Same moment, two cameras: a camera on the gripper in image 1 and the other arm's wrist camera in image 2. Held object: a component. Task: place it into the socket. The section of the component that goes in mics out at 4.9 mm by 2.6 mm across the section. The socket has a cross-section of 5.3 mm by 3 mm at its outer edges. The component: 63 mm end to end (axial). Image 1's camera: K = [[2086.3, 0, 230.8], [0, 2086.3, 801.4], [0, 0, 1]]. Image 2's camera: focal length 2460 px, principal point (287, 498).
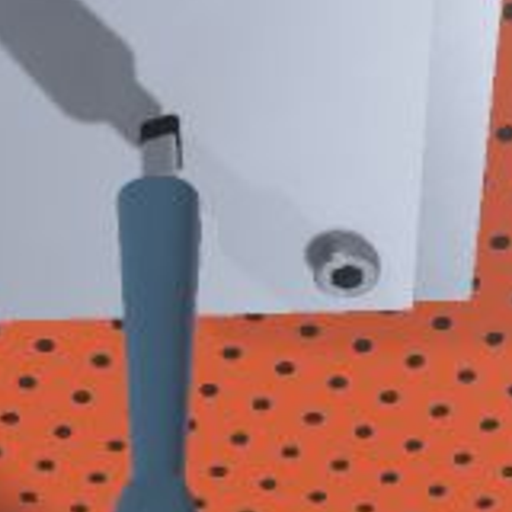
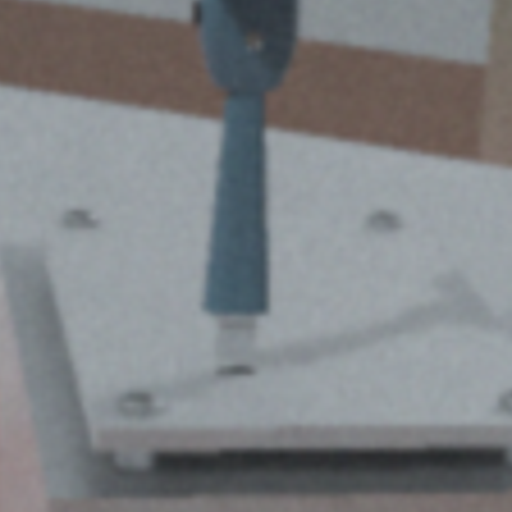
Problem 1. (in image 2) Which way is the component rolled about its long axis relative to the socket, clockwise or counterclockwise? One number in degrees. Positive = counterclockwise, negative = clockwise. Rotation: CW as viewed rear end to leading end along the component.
0
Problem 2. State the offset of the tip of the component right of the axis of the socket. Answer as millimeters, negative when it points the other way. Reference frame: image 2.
0.0
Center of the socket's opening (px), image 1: (159, 143)
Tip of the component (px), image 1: (159, 158)
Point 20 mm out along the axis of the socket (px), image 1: (158, 346)
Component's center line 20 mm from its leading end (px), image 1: (158, 363)
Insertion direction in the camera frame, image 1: [-0.01, -0.87, 0.50]
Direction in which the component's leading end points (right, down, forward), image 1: [-0.01, -0.87, 0.50]
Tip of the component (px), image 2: (234, 358)
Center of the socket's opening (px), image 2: (233, 370)
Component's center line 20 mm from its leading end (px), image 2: (241, 194)
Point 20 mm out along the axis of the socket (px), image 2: (240, 207)
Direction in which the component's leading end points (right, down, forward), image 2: [-0.05, 0.93, 0.36]
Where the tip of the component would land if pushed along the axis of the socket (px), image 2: (233, 370)
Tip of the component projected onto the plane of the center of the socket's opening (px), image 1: (159, 143)
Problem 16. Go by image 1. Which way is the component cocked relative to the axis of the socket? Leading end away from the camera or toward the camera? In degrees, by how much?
0°
